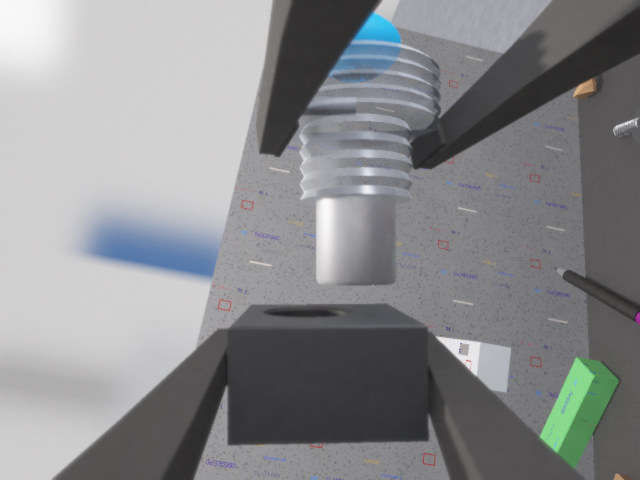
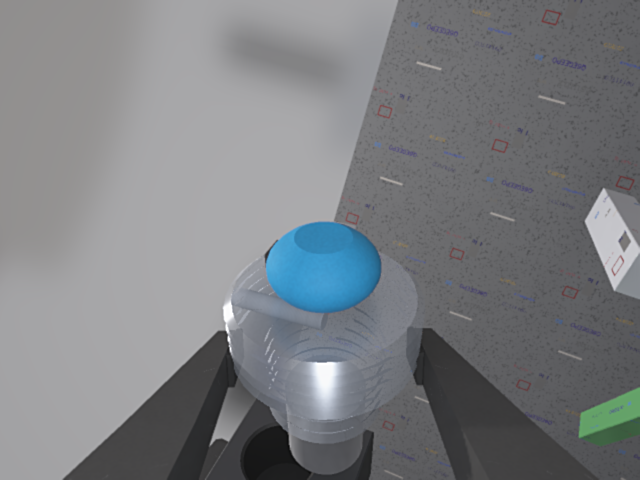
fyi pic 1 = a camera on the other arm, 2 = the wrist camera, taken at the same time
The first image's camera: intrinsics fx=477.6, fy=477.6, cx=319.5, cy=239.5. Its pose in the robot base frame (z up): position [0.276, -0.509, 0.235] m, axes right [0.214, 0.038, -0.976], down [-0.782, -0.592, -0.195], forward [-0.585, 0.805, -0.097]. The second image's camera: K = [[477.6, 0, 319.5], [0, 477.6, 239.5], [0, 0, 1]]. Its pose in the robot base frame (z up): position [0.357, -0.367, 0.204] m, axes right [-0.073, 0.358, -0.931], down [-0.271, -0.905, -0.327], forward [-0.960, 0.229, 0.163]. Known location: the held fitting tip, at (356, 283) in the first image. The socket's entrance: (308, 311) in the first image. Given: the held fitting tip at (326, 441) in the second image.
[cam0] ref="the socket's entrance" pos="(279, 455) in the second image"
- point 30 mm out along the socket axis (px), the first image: (308, 213)
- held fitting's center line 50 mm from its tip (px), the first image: (355, 129)
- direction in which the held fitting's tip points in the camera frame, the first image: [0.00, 1.00, -0.03]
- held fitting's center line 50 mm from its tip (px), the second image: (324, 339)
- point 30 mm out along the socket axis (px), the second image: (273, 402)
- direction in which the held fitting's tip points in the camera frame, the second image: [0.02, 0.83, 0.56]
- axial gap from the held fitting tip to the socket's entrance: 8.2 mm
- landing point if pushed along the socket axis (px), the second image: (326, 454)
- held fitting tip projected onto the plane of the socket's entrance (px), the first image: (356, 308)
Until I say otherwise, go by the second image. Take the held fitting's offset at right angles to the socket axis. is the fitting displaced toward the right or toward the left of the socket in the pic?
toward the right
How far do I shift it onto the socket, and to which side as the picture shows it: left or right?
16.8 mm to the left
